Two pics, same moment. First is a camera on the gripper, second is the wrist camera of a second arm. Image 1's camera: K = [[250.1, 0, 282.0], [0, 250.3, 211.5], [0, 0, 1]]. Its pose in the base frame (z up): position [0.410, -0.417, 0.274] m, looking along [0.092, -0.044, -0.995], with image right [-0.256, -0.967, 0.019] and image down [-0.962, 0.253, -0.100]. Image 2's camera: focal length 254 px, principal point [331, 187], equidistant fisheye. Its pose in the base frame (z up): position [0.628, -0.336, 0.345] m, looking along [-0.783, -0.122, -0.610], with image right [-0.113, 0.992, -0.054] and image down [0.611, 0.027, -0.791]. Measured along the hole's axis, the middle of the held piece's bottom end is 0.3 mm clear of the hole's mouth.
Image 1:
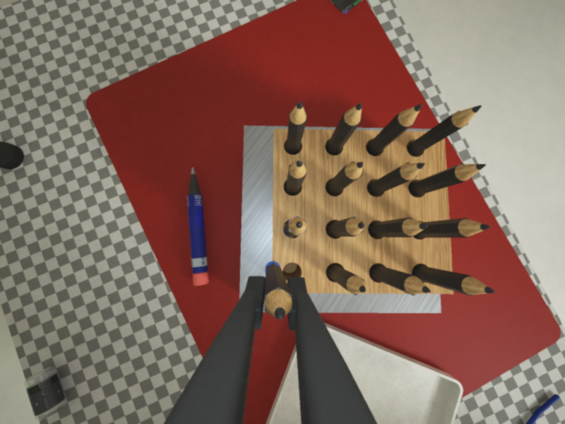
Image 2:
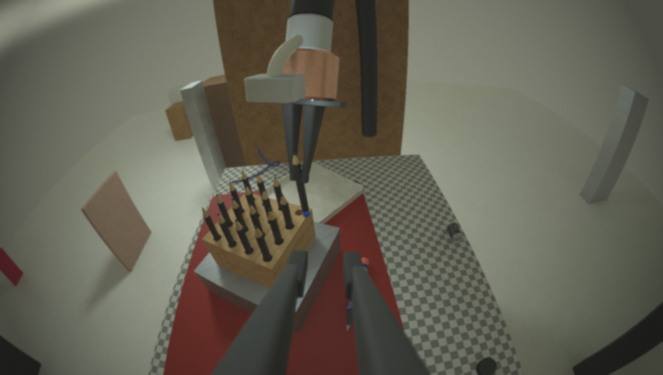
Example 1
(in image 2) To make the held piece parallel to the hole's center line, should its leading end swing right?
no

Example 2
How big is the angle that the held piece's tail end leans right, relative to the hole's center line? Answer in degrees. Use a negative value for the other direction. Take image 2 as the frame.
-1.8

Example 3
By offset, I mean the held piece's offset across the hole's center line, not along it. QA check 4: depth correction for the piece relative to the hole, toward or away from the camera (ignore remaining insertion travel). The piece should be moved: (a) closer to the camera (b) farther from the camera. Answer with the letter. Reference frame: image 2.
b

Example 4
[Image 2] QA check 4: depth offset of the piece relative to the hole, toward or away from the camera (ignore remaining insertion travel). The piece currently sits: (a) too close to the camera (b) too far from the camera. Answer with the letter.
a

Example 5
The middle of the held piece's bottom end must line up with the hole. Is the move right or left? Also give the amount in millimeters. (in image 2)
9.1 mm left

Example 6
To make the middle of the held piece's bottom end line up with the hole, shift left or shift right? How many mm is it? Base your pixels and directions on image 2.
9.1 mm left
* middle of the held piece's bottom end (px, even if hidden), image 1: [272, 268]
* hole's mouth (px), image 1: [292, 272]
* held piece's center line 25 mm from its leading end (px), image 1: [273, 274]
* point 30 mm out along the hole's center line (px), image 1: [295, 280]
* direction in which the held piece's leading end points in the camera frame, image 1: [-0.06, 0.10, 0.99]
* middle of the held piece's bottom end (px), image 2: [306, 215]
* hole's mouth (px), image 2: [299, 212]
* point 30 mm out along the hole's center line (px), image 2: [296, 195]
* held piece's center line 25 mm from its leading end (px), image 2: [303, 201]
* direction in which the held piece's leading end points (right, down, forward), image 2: [0.09, 0.80, 0.59]
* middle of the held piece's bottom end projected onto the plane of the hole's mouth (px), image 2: [306, 215]
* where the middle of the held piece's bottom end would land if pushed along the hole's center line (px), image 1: [272, 268]
